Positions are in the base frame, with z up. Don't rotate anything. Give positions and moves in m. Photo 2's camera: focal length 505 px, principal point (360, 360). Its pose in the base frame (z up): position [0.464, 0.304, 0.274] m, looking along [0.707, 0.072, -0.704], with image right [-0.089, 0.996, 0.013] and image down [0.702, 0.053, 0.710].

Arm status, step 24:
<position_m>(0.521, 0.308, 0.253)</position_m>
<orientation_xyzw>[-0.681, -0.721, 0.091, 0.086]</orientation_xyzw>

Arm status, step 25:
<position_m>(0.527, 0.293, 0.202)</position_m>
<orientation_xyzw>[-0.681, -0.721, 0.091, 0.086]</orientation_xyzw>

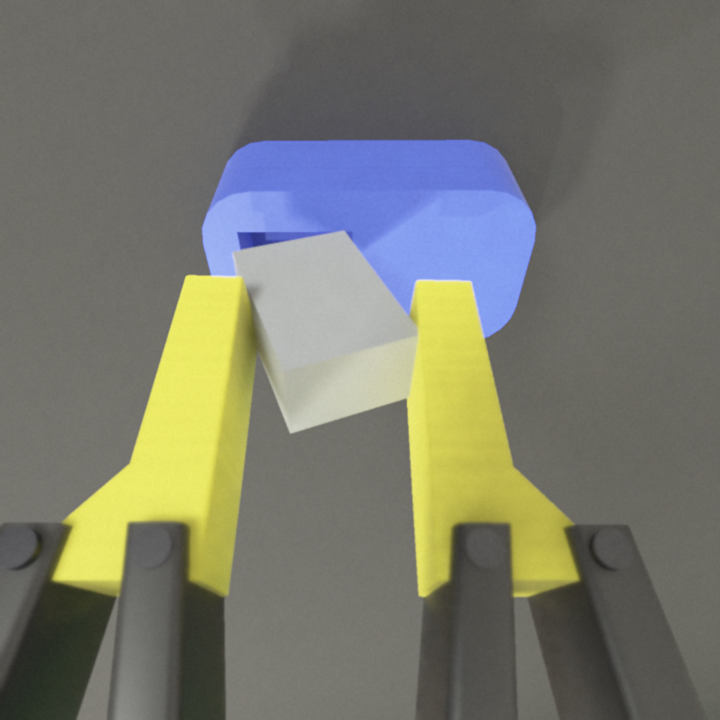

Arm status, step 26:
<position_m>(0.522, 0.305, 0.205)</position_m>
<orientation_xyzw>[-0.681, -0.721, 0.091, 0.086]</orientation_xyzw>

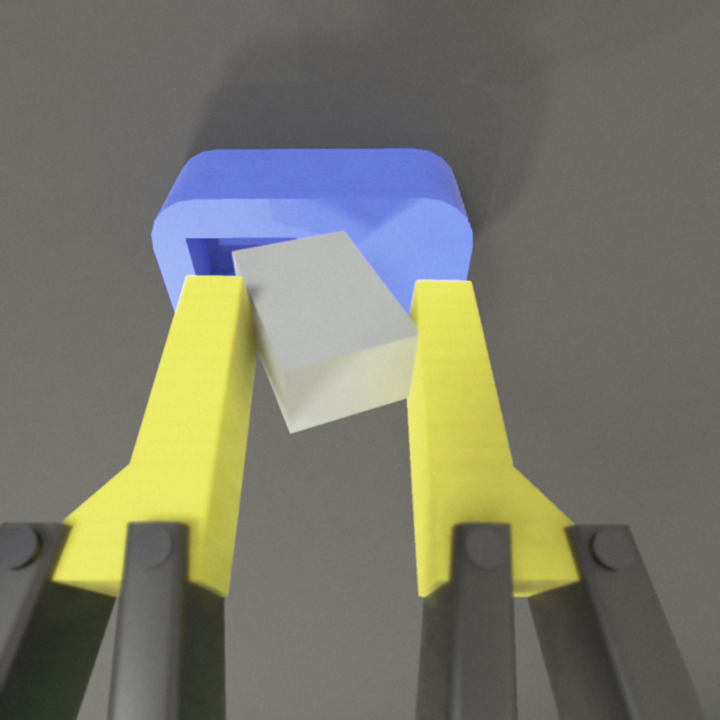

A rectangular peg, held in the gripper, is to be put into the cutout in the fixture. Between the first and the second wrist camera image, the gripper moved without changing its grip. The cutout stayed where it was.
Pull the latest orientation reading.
[-0.681, -0.721, 0.091, 0.086]

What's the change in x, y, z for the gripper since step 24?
(0.001, -0.003, -0.048)
